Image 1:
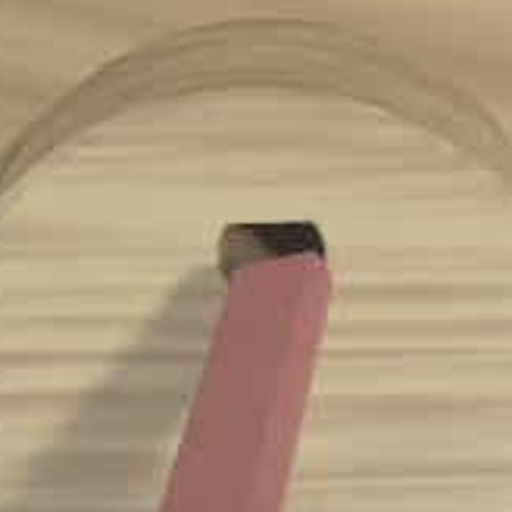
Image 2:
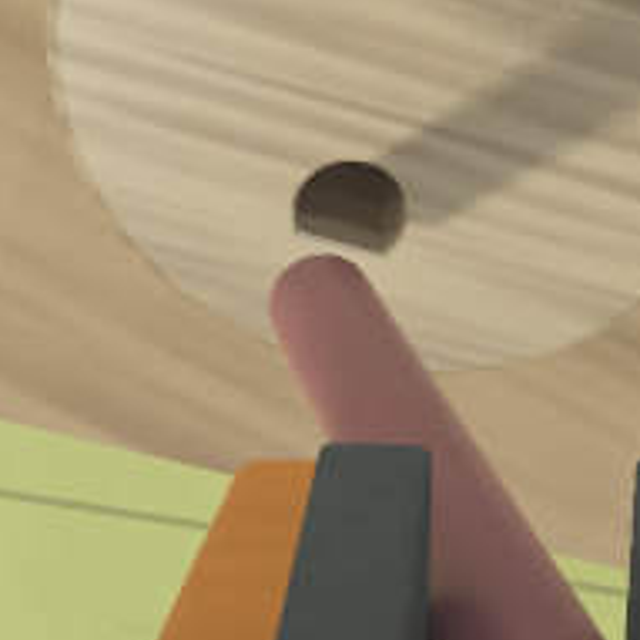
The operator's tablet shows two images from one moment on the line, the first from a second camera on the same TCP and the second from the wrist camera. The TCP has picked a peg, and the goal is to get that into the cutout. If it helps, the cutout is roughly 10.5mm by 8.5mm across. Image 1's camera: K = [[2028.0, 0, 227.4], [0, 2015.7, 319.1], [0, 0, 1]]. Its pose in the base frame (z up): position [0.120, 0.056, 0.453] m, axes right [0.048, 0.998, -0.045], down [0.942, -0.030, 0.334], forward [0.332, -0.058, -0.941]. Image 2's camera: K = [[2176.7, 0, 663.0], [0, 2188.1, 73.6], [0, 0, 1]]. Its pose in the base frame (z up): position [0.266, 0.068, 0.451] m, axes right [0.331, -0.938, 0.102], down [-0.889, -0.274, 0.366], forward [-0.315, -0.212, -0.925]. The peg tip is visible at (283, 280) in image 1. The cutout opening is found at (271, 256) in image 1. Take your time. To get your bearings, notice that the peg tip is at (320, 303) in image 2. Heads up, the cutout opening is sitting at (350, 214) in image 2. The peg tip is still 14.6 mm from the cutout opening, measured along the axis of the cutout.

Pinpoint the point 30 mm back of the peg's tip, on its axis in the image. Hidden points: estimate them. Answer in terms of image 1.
(229, 482)
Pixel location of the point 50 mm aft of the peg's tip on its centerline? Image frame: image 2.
(437, 511)
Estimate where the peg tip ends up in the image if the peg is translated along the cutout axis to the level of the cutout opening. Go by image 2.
(327, 231)
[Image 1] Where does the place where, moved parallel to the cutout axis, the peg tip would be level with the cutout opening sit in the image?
(286, 233)
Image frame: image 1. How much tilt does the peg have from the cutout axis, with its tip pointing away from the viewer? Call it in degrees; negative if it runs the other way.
-15
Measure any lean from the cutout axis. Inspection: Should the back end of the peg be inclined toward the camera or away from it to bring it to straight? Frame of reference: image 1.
The back end should be inclined 15° toward the camera.
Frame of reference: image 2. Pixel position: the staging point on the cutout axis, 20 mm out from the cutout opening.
(343, 314)
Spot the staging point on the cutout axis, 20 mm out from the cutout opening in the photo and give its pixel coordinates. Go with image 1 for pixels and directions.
(265, 324)
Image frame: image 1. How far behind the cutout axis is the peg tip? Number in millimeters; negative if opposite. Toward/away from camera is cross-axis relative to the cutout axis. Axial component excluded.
-2.5
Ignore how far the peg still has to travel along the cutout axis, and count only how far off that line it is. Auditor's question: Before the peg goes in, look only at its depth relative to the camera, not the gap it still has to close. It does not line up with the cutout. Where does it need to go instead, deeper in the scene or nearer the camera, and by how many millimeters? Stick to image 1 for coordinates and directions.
Deeper in the scene, 2.5 mm
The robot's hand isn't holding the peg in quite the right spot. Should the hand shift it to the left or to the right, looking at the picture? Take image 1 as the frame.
It should shift it to the left.
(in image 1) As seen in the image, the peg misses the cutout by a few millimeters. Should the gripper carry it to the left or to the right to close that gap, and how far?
To the left, 1.3 mm
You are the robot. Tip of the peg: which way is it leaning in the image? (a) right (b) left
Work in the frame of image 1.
a
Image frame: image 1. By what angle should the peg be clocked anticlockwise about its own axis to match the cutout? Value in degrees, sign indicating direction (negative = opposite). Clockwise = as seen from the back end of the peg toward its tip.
-16
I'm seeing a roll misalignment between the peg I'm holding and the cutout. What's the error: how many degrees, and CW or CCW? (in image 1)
16° CCW
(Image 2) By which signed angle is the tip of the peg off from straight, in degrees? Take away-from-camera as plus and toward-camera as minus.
+12°
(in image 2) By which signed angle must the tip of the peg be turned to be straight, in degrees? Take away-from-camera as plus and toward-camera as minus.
-12°
